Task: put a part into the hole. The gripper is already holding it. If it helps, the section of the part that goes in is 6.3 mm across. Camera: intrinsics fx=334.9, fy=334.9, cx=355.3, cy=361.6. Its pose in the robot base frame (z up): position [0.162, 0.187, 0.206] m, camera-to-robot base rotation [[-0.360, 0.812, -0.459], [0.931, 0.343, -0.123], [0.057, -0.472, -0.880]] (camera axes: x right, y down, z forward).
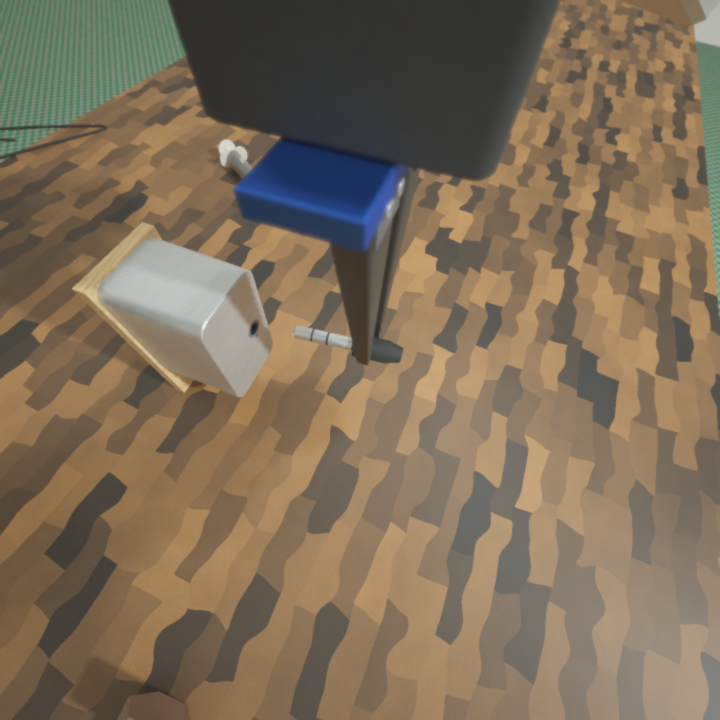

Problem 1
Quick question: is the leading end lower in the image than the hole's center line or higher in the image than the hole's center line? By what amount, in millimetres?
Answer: 5.8 mm higher
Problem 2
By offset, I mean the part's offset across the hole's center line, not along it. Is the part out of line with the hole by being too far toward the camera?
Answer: Yes
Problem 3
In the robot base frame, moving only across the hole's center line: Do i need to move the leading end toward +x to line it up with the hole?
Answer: Yes
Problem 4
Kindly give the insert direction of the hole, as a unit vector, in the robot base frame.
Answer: [0.00, -1.00, 0.00]
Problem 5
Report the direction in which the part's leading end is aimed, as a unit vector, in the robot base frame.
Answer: [0.15, -0.99, 0.00]
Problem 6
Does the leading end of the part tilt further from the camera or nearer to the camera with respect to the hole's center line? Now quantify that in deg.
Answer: 4.1° nearer
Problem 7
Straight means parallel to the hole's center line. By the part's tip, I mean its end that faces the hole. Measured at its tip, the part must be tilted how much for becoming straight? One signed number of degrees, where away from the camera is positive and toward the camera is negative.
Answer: +4.1°
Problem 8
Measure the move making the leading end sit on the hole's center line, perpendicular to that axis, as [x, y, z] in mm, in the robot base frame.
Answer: [3.0, 0.0, -6.7]
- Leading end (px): (294, 331)
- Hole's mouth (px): (254, 328)
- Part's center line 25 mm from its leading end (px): (344, 342)
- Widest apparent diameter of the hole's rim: 14 px
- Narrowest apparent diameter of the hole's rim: 6 px
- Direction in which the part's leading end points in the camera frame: [-0.97, -0.22, 0.05]
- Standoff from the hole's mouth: 21.7 mm
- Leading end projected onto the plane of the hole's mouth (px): (254, 316)
